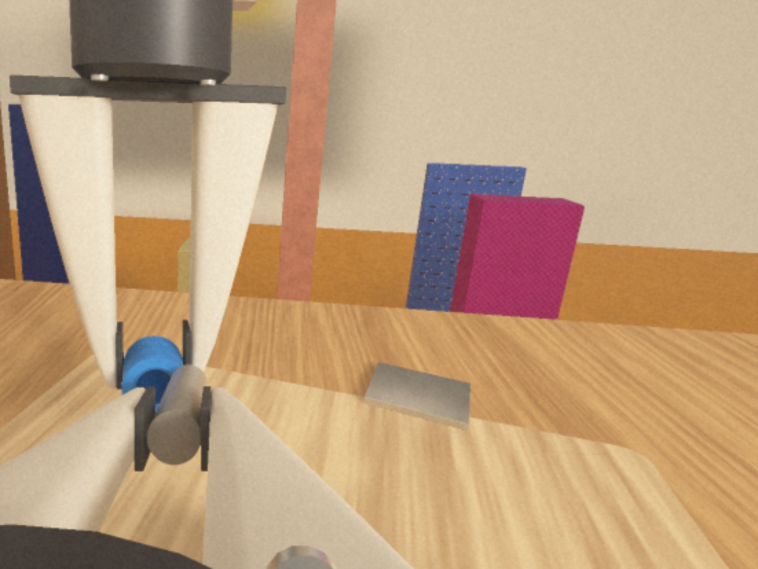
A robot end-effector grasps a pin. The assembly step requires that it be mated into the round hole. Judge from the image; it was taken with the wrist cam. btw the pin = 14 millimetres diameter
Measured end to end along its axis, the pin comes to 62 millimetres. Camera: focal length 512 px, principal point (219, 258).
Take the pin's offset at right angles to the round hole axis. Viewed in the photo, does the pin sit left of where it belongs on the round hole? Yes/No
No

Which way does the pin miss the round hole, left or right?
right

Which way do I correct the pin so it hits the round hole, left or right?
left

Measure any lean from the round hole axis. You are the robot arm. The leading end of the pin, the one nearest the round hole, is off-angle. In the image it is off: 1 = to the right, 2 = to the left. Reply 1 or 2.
1

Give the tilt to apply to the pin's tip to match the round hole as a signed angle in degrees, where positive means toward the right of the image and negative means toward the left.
-7°

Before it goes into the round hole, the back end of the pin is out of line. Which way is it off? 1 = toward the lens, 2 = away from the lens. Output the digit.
1

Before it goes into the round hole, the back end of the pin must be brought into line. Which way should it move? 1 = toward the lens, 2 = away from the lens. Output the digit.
2

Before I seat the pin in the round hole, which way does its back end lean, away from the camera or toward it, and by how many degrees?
Toward the camera, by 14 degrees.

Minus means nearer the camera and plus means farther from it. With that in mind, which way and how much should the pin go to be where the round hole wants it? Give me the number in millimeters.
+1 mm

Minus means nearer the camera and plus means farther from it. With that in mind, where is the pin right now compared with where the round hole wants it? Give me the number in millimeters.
-1 mm

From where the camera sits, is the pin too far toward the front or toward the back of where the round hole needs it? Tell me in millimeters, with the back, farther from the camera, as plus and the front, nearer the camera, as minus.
-1 mm
